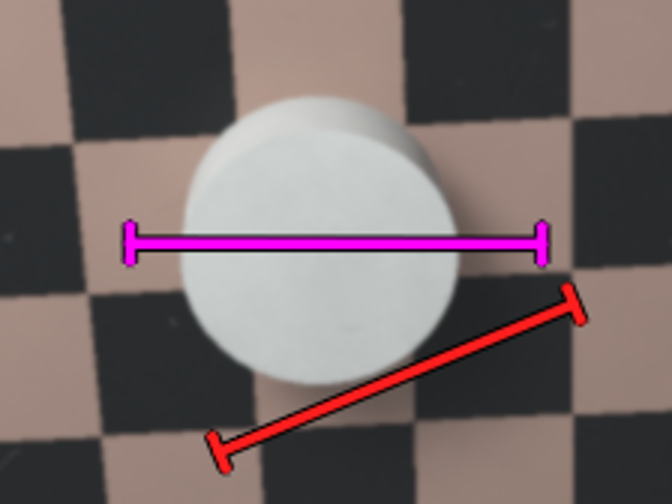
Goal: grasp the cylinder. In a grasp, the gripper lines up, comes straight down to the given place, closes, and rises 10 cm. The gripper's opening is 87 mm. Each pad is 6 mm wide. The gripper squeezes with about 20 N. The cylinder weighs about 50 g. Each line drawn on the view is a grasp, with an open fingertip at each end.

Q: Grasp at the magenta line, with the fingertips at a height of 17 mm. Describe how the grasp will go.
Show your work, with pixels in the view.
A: Open fingertips: (130, 243) and (542, 243)
Way in: clear.
The fingers overlap it by 4 mm from their tips.
Width at the pads: 57 mm
Once gripped, the pads press on it head-on.
Weight: about 50 g
Center of mass: (317, 239), 2 mm horizontally from the middle of where it's gripped
The pads can hold that.
Answer: It's held firmly, and lifts cleanly.
